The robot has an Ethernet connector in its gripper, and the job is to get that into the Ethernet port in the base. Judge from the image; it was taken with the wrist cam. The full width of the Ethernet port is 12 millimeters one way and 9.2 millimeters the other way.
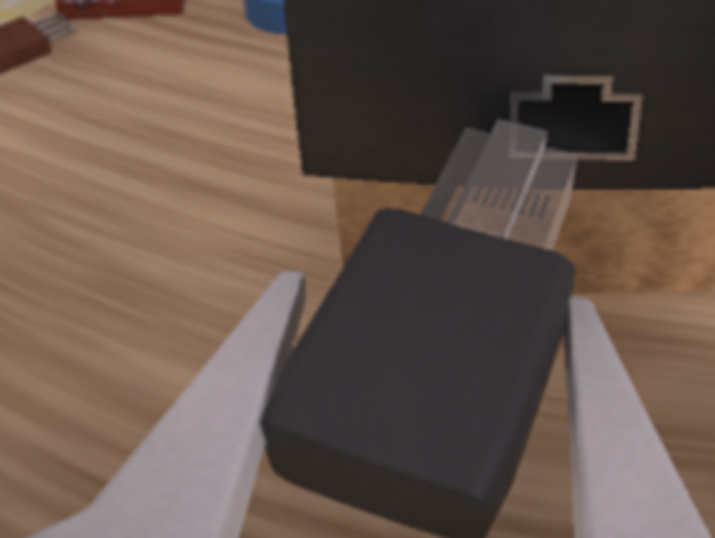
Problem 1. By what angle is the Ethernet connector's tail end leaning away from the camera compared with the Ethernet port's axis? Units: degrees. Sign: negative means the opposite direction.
4
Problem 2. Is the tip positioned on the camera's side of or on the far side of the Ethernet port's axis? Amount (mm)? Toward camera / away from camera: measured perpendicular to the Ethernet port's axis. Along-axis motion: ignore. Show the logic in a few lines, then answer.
Tip at (519, 162), Ethernet port at (574, 127)
Gap along the axis ≈ 4.0 mm
Pushed straight in, it lands at (519, 140)
Its miss has a component of 10.7 px away from the camera
Scale that way ≈ 7.46 px/mm
Offset = 10.7 / 7.46 = 1.4 mm
Final answer: far side, 1.4 mm
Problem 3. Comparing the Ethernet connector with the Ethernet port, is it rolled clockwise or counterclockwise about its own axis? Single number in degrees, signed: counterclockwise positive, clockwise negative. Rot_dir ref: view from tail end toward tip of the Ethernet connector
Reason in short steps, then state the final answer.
Across its tip, its midline runs from (466, 149) to (574, 176)
Matched to the Ethernet port, that would run from (465, 151) to (574, 174)
So it's rolled about 3° clockwise
Final answer: -3
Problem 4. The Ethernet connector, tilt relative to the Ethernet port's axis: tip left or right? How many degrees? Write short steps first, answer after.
Tip at (519, 162)
30 mm back along its center line: (414, 398)
If it were straight, that would be at (518, 396)
The difference has a component of 107.0 px left
At about 12.93 px/mm, that's 107.0 / 12.93 = 8.3 mm
Its tail end leans asin(8.3 / 30) = 16° that way, so its tip points right
Final answer: right, 16°
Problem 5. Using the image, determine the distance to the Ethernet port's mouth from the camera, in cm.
9.3 cm
